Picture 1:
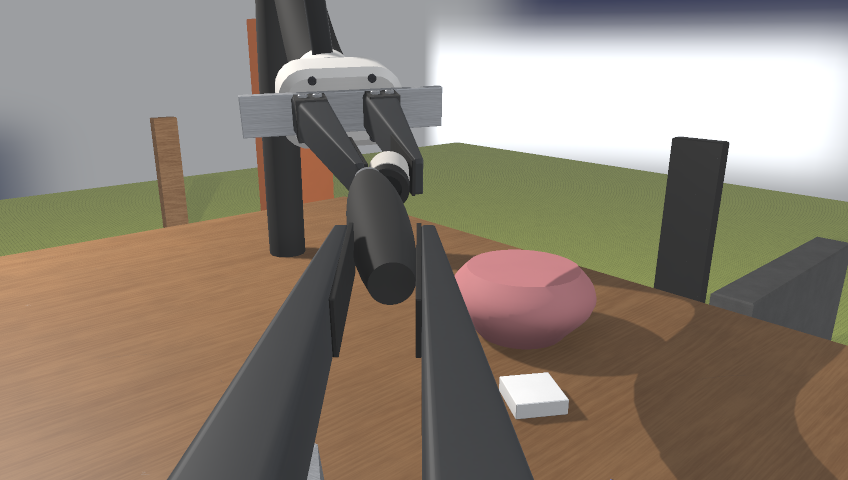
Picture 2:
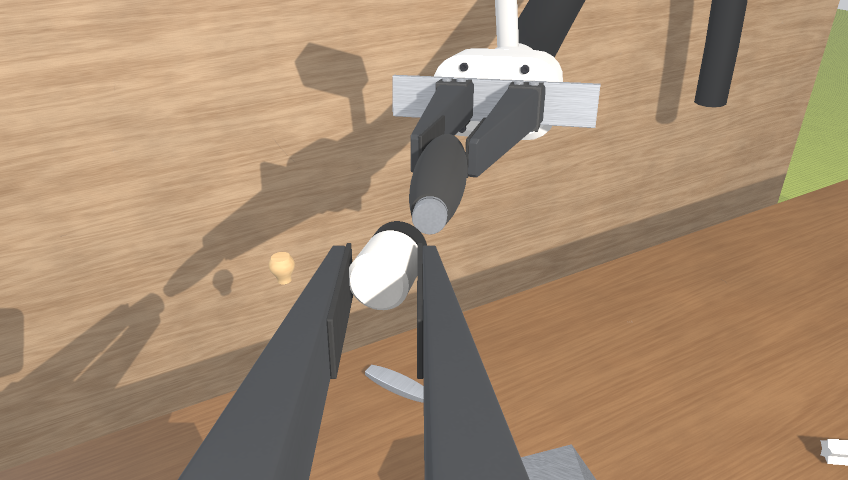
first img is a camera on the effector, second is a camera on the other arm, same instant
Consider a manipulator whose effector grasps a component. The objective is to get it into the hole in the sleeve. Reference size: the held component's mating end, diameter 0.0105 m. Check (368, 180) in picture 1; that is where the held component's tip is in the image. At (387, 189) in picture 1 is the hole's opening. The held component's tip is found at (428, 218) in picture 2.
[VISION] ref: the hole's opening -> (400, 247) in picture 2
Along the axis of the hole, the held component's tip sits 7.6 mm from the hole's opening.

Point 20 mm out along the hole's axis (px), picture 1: (386, 209)
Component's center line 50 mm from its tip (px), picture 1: (380, 236)
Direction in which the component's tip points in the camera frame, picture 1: [-0.15, -0.42, 0.89]
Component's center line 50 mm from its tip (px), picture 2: (441, 169)
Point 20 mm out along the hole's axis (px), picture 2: (416, 222)
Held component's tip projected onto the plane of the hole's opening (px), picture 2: (423, 228)
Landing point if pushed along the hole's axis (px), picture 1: (369, 173)
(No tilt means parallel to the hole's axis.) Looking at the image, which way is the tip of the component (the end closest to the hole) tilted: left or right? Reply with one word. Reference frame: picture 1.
left
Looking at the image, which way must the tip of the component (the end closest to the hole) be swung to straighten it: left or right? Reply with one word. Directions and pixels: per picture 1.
right
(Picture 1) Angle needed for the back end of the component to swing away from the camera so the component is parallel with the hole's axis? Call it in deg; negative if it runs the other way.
1
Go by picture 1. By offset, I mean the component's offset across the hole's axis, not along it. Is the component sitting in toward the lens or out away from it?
in
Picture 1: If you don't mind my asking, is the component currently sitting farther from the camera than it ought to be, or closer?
closer
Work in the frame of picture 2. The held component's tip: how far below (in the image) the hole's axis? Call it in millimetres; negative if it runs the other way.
-6.6
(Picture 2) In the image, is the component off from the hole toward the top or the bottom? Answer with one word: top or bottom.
top
